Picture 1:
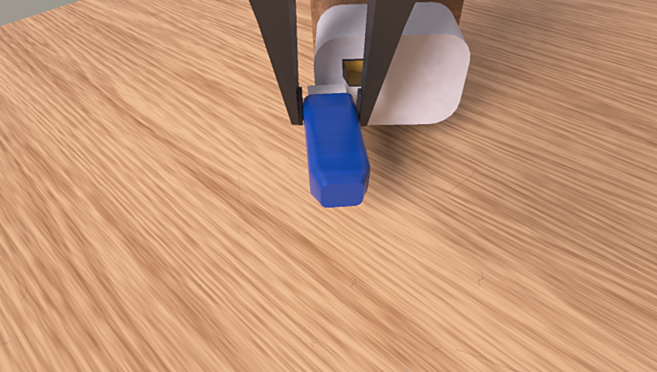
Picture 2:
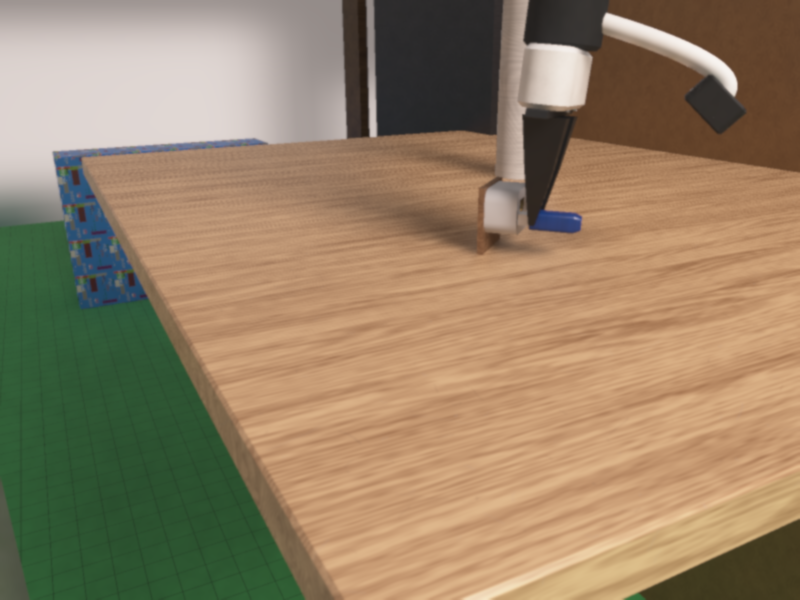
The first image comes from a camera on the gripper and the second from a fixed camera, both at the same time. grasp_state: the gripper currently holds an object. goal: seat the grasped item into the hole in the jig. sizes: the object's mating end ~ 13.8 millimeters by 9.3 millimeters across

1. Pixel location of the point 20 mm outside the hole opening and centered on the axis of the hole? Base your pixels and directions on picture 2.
[545, 206]
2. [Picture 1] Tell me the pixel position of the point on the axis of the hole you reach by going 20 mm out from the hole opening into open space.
[366, 104]
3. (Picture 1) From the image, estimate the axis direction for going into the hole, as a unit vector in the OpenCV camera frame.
[0.02, -0.73, 0.69]
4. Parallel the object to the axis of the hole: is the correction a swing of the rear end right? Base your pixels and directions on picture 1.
No
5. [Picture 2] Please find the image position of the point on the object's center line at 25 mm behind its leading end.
[549, 221]
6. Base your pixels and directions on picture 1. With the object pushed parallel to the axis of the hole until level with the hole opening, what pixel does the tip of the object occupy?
[325, 93]
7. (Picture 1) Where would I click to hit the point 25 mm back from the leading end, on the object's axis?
[332, 138]
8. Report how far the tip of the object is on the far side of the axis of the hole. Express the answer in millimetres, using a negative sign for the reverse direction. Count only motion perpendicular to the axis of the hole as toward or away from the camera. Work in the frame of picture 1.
8
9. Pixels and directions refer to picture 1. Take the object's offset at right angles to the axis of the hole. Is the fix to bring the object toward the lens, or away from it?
Toward the lens, 8 mm.
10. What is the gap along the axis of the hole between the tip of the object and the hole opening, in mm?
1
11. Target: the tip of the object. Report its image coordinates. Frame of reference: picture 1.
[325, 95]
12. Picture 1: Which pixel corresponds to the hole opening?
[364, 72]
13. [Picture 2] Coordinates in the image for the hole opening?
[521, 204]
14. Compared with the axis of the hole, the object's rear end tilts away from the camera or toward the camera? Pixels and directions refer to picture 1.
Away
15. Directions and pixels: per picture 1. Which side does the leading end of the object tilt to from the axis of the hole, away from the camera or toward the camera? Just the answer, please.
Toward
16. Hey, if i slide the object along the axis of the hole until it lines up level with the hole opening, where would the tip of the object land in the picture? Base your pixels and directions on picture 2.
[517, 218]
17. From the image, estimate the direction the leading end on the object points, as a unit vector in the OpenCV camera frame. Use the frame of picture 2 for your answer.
[-0.96, -0.11, 0.24]
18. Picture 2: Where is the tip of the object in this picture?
[518, 218]
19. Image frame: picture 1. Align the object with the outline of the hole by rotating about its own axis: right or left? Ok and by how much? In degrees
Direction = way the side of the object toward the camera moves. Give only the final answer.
3° left
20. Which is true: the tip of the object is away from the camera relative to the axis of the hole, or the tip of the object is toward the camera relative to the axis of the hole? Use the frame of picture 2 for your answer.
Toward
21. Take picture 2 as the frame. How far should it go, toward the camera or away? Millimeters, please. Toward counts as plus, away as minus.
-12 mm
